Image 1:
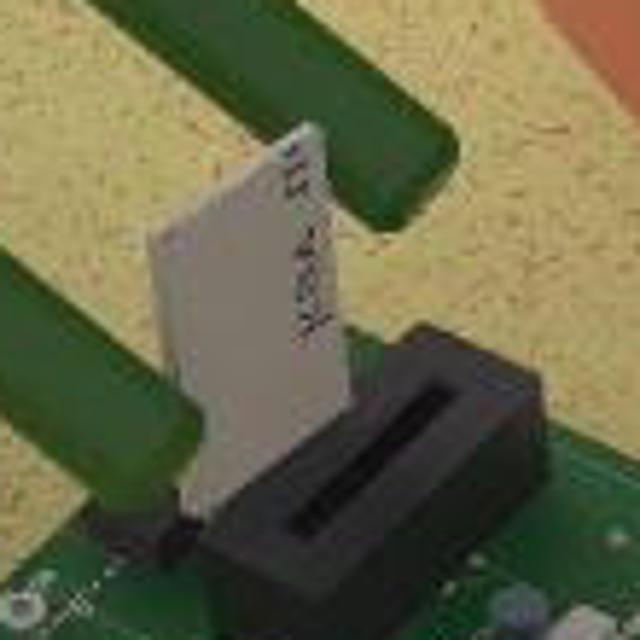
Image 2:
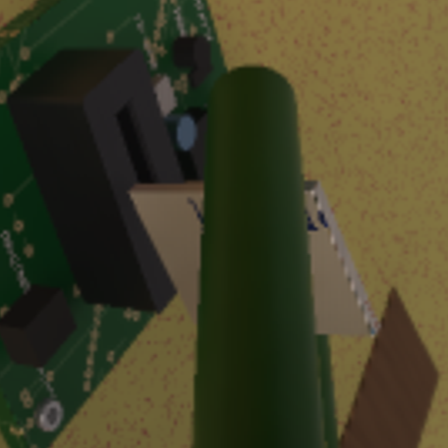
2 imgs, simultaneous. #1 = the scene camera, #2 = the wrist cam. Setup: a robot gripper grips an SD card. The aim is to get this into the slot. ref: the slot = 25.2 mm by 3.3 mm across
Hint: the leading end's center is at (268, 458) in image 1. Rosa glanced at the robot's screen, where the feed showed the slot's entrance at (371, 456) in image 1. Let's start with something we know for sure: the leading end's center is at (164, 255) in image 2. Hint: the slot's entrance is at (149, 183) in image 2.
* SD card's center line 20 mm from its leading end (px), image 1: (247, 286)
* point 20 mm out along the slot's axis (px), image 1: (351, 307)
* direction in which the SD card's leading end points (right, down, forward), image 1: [-0.01, 0.75, 0.66]
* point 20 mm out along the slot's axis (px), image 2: (269, 191)
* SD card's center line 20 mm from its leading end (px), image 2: (274, 259)
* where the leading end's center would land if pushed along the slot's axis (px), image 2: (145, 253)
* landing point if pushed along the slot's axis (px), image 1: (271, 482)
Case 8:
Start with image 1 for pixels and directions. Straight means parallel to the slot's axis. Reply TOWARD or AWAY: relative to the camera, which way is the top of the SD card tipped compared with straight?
AWAY
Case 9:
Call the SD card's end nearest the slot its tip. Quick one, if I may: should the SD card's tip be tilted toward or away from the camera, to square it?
Away
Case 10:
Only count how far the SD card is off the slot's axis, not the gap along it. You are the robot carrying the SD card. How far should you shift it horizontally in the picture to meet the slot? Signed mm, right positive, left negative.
+10 mm
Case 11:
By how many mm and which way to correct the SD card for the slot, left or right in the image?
10 mm right
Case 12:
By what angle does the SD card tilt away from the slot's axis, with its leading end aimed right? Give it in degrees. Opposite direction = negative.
-1
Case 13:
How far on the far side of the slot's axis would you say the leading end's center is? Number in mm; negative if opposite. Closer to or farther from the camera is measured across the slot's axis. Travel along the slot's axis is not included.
-2
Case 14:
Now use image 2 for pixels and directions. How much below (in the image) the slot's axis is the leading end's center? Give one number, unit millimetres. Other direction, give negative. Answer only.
10
